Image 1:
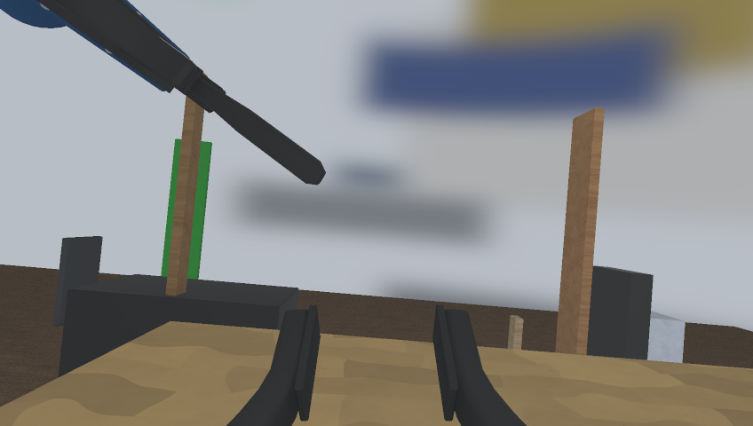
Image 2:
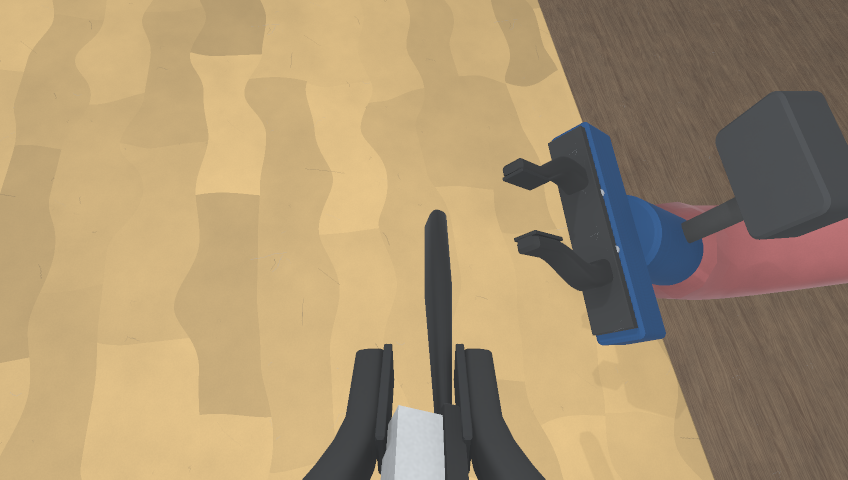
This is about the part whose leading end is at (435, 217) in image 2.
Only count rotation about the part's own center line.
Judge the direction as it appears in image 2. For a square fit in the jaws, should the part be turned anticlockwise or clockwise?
anticlockwise
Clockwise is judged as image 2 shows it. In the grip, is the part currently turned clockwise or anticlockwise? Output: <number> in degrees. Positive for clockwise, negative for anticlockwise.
+20.1
